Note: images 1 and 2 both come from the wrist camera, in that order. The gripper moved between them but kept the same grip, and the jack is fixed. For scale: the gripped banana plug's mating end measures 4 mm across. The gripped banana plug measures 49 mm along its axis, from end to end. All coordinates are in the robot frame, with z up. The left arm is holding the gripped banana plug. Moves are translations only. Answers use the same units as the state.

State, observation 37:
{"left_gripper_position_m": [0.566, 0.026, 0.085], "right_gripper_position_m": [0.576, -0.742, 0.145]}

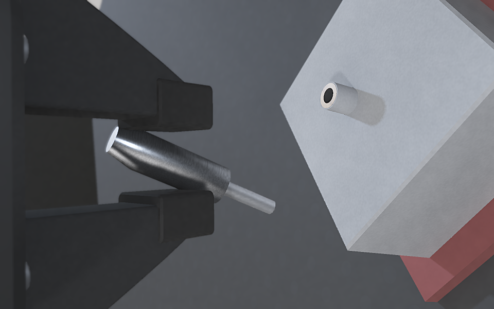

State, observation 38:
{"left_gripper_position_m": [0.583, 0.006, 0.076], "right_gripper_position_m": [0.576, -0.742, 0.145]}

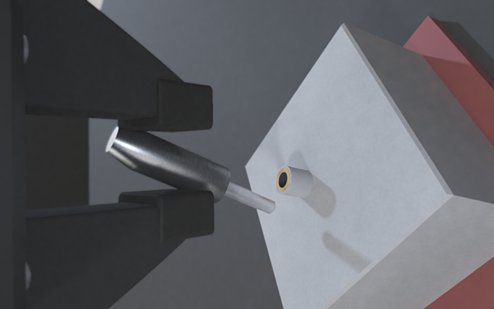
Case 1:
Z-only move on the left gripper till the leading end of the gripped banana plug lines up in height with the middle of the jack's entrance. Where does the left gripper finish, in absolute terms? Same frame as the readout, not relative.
[0.583, 0.006, 0.074]

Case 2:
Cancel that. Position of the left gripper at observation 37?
[0.566, 0.026, 0.085]

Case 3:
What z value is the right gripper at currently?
0.145 m

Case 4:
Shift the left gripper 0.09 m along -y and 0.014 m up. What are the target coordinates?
[0.583, -0.084, 0.090]
